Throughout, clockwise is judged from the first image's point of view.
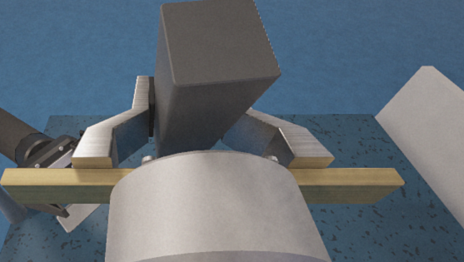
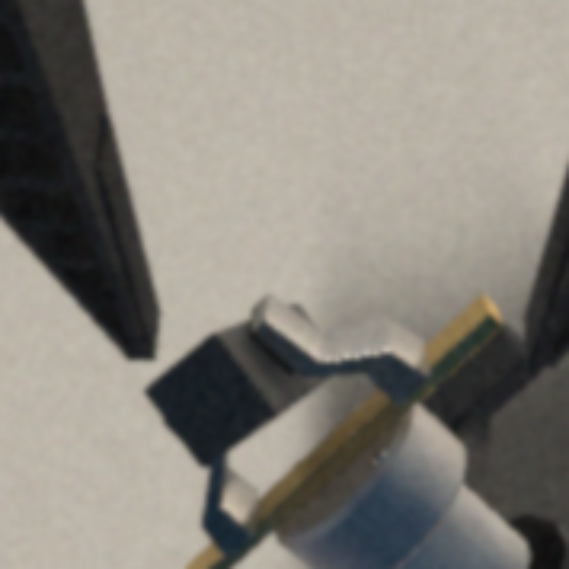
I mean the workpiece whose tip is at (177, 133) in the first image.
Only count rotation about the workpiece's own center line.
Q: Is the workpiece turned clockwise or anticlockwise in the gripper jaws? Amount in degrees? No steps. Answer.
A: 6 degrees anticlockwise
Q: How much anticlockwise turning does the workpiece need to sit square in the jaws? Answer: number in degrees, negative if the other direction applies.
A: -6
